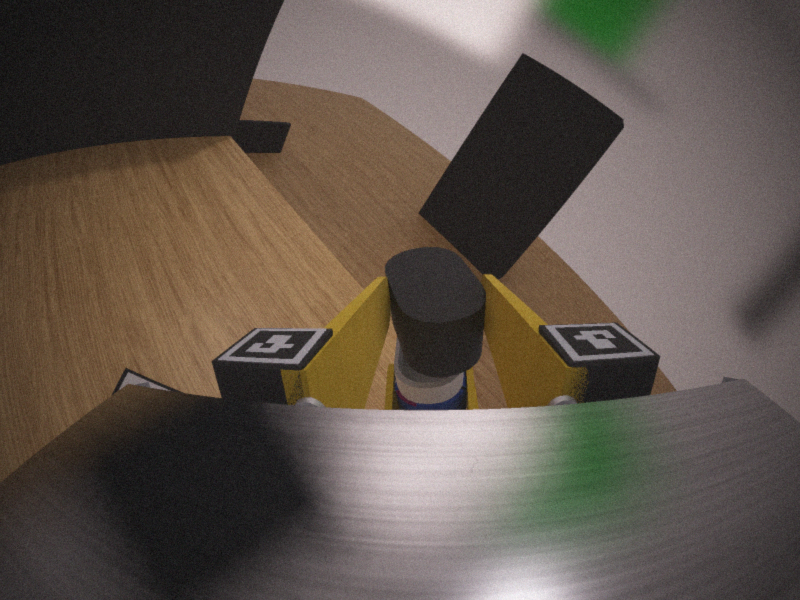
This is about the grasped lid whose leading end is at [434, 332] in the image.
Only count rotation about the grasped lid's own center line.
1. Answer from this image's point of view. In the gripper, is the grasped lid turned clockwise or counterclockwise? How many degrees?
Counterclockwise, 18°

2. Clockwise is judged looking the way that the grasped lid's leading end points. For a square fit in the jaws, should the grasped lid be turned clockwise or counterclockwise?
Clockwise

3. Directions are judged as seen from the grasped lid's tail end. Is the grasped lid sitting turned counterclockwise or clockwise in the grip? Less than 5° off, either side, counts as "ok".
Counterclockwise
